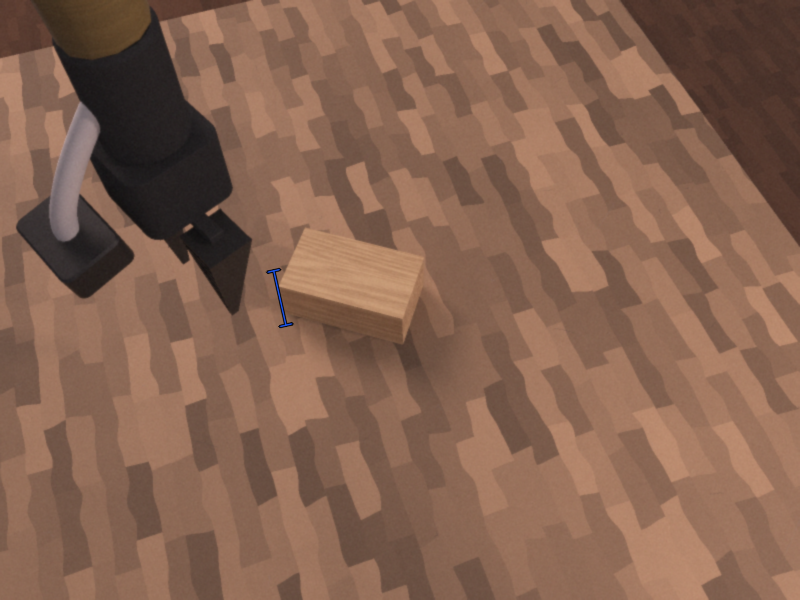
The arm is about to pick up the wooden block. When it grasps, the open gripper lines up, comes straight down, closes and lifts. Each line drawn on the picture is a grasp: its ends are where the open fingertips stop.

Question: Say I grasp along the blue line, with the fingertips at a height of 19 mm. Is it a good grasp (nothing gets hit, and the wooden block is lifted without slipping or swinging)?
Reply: No
